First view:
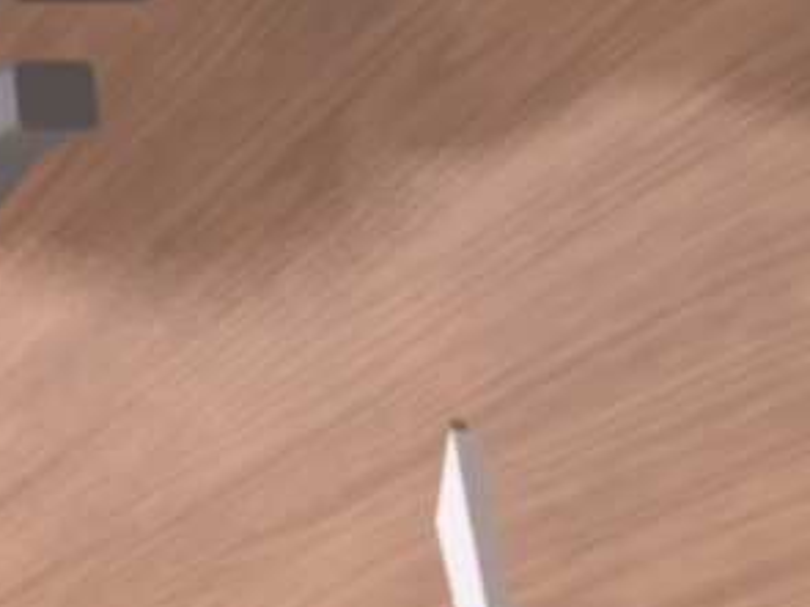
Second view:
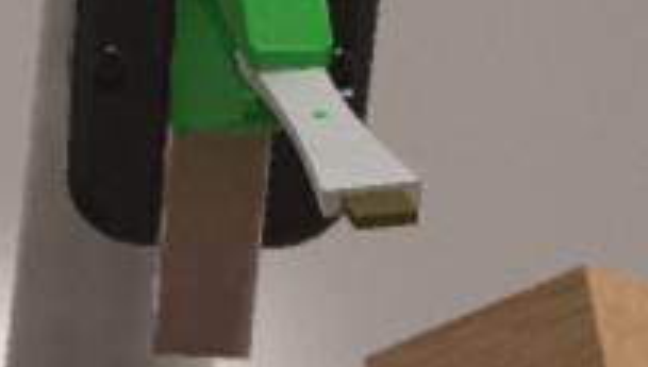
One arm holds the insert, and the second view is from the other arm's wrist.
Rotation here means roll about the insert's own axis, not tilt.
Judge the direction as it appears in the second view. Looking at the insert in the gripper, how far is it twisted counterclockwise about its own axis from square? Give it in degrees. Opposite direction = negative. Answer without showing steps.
7.7
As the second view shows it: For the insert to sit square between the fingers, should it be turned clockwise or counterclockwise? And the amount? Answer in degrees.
Clockwise, 7.7 degrees
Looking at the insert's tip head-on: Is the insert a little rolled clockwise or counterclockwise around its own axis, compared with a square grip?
Counterclockwise
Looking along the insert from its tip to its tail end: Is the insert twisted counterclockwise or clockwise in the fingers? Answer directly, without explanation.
Counterclockwise
